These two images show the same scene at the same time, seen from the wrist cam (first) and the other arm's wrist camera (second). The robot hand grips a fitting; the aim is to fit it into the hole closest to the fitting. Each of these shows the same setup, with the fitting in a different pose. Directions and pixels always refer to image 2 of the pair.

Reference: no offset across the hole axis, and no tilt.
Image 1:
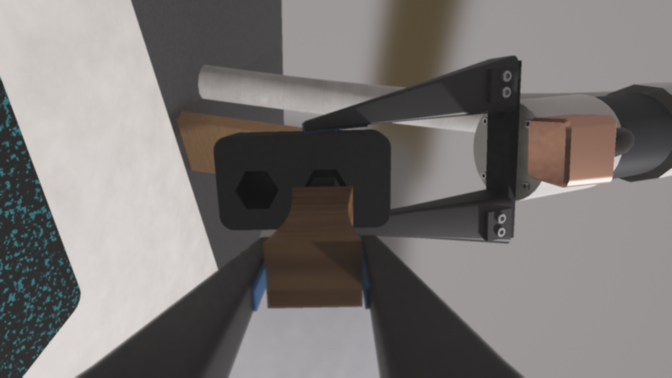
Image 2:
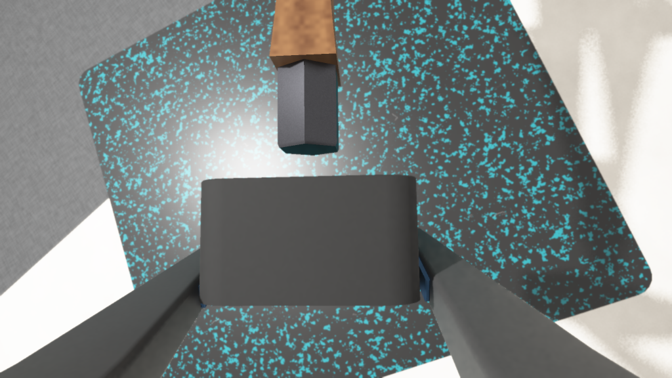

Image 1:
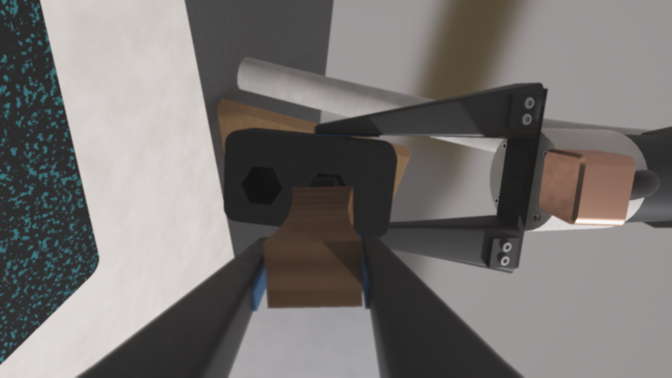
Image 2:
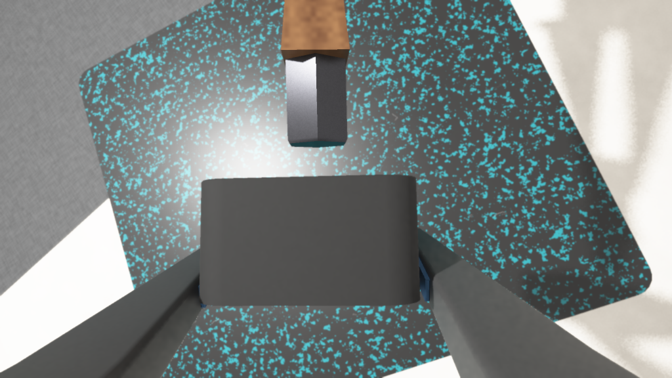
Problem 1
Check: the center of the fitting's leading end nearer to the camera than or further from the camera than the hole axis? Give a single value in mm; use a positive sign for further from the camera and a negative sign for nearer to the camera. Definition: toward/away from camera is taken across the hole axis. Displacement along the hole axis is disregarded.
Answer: -0.3
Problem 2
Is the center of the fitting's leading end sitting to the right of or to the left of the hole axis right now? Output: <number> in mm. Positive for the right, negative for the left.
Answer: 2.2
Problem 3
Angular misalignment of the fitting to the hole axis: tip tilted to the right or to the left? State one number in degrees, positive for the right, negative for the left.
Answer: 1
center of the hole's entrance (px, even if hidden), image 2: (309, 190)
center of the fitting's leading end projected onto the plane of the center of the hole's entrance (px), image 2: (318, 189)

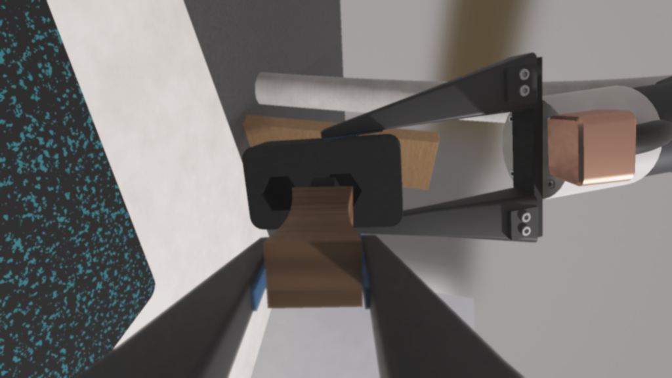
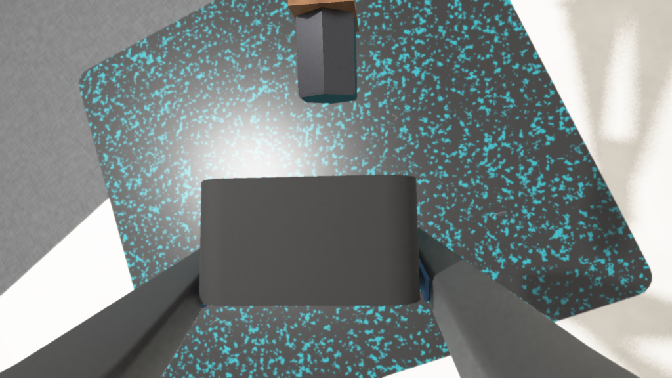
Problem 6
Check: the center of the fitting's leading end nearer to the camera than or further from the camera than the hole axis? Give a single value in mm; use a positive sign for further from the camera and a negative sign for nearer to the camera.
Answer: 2.3
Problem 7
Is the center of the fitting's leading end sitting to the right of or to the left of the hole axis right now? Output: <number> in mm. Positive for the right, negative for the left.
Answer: 5.5
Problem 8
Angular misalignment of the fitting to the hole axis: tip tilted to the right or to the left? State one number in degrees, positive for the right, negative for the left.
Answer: 1
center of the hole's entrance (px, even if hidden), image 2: (309, 190)
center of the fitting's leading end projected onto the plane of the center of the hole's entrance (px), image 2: (330, 190)

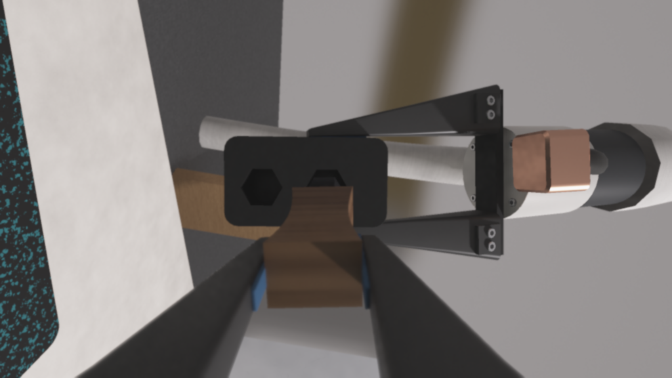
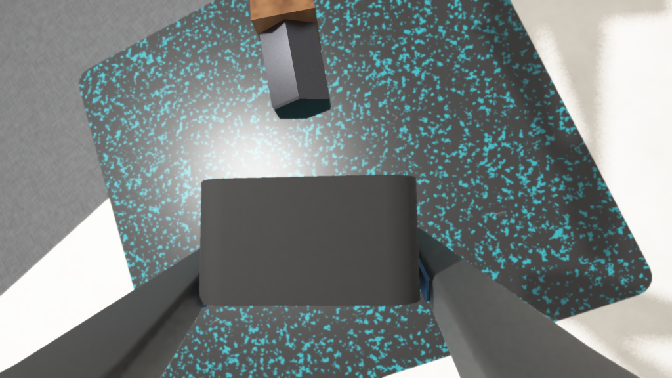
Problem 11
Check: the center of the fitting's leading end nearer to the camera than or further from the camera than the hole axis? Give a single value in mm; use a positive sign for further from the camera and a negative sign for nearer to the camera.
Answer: 0.8
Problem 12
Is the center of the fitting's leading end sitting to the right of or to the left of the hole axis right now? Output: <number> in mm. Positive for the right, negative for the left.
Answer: -1.6
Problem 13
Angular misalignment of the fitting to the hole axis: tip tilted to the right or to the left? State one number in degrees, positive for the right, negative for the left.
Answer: 10
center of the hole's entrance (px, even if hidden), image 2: (309, 190)
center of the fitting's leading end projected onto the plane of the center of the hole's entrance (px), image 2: (303, 190)

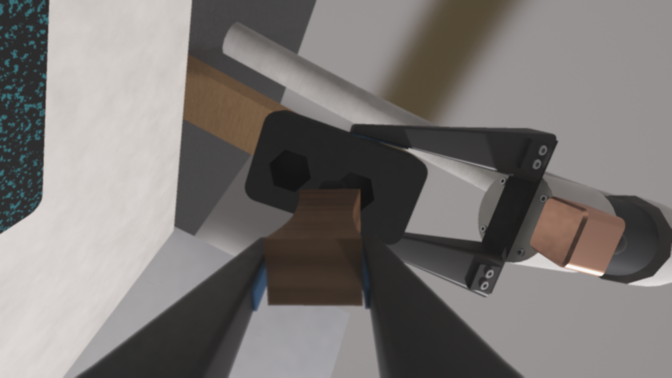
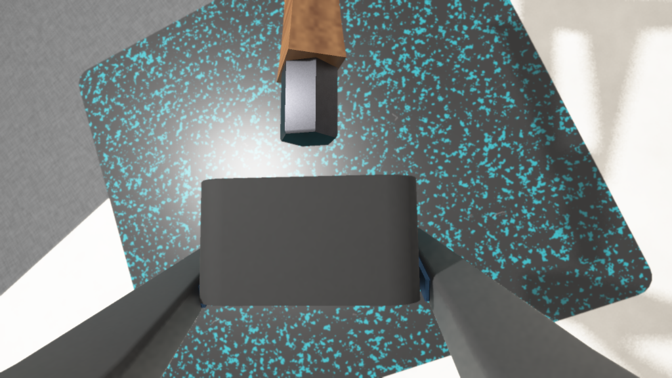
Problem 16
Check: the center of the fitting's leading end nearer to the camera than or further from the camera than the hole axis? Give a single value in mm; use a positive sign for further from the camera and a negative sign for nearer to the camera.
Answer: 9.5
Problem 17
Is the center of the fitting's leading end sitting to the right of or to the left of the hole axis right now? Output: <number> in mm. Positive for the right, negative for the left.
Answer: -0.3
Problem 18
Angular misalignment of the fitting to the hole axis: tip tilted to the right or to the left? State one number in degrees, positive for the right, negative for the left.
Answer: -1
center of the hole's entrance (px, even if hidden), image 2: (309, 190)
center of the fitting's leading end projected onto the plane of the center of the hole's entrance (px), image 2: (308, 192)

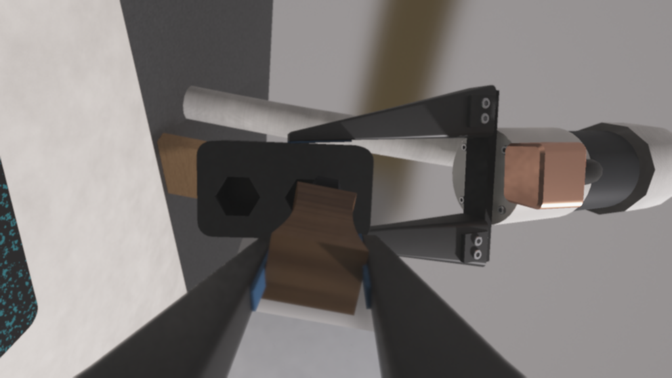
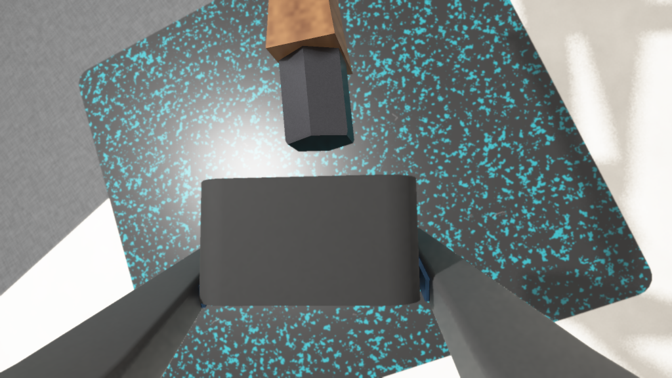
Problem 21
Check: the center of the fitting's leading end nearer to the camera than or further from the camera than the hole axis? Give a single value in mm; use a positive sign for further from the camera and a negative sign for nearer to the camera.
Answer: -8.3
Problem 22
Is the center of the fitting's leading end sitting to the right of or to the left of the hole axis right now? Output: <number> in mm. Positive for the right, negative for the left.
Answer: 3.0
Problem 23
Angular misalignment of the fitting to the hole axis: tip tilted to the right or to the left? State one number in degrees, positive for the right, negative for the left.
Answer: 5
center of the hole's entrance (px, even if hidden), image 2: (309, 190)
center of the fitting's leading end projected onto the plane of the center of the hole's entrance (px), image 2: (321, 187)
